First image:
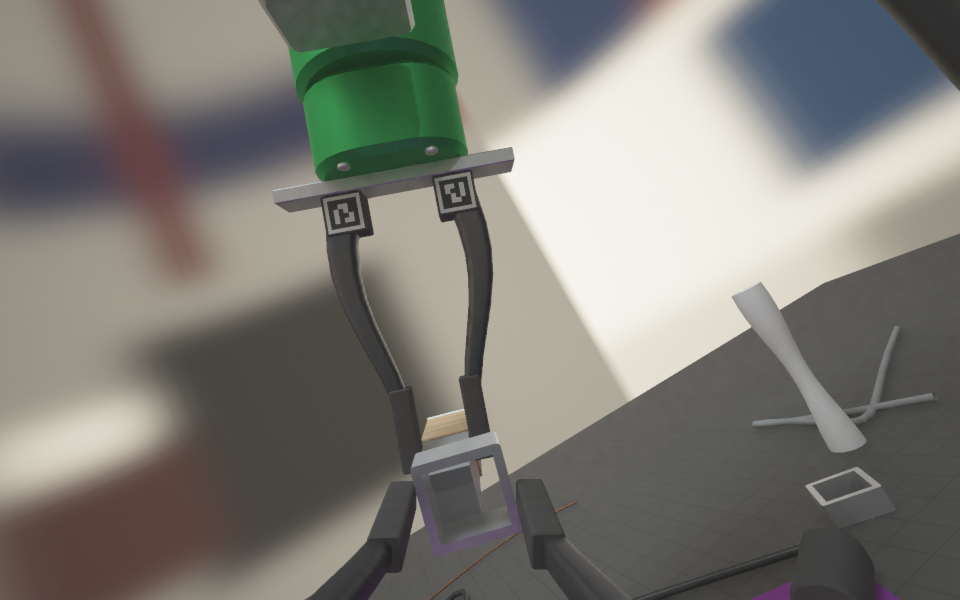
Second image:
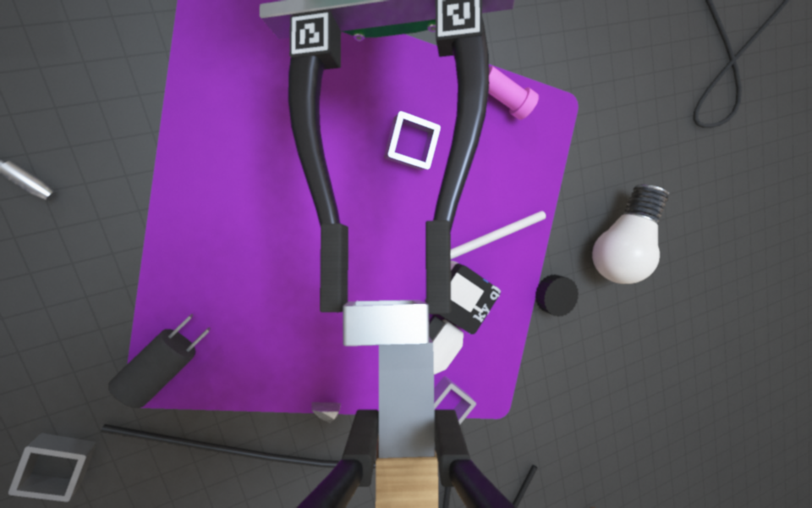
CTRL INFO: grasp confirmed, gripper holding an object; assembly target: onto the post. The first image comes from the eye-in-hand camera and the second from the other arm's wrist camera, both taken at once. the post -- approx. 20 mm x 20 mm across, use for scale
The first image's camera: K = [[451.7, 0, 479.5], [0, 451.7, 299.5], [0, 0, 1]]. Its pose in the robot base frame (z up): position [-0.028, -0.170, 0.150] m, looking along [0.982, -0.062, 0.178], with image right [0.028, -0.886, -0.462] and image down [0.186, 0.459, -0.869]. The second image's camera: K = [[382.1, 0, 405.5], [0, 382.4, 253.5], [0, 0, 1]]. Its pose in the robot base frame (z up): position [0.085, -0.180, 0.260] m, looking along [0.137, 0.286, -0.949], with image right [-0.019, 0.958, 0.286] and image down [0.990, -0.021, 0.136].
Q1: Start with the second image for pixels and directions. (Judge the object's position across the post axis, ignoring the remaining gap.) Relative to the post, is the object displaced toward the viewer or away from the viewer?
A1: Toward the viewer

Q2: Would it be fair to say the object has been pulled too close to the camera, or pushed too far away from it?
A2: pulled

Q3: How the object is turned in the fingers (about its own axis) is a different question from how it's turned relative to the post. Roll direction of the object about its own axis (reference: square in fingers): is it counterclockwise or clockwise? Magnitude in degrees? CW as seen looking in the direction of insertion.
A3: counterclockwise, 15 degrees

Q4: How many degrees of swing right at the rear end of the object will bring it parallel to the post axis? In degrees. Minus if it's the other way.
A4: 1

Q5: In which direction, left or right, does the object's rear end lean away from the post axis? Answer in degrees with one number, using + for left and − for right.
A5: 1
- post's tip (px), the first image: (448, 500)
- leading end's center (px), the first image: (466, 482)
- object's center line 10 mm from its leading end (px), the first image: (466, 495)
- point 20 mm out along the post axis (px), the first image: (445, 529)
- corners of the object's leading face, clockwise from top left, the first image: (413, 453), (496, 430), (518, 511), (436, 535)
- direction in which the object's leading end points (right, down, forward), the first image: [-0.04, 0.00, 1.00]
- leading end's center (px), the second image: (385, 338)
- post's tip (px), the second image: (404, 338)
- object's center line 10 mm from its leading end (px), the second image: (385, 311)
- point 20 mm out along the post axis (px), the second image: (404, 287)
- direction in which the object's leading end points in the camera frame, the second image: [0.02, 1.00, -0.06]
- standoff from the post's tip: 1.0 mm
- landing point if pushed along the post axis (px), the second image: (385, 341)
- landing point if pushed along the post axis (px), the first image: (466, 481)
